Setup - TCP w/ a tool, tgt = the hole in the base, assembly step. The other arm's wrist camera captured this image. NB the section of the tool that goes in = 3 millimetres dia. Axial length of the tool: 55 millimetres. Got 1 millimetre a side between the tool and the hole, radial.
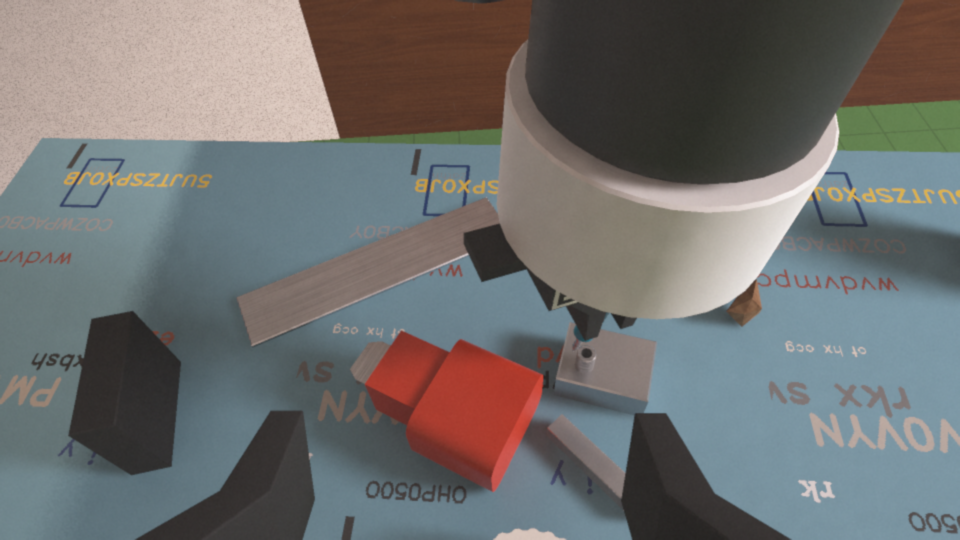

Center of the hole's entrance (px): (586, 353)

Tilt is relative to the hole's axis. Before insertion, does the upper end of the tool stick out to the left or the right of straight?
right

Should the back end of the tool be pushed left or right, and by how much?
Left, 11°
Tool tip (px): (572, 350)
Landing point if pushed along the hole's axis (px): (571, 360)
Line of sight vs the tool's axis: 31°
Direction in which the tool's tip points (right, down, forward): [-0.14, 0.55, 0.82]
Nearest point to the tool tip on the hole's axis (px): (588, 343)
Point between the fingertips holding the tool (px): (596, 311)
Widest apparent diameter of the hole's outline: 11 px
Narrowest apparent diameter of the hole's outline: 10 px
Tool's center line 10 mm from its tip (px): (579, 340)

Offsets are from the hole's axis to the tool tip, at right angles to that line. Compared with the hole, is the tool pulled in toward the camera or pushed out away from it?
Pulled in
